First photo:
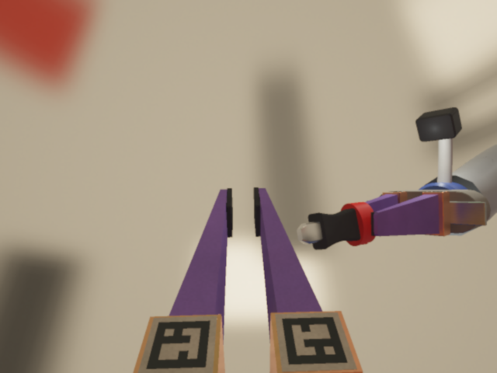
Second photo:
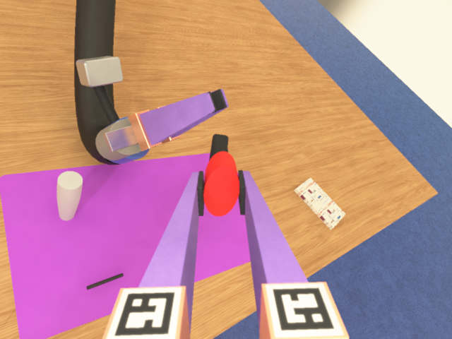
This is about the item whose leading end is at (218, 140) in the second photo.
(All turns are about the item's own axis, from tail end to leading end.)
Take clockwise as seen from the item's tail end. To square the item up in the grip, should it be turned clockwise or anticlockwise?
Anticlockwise
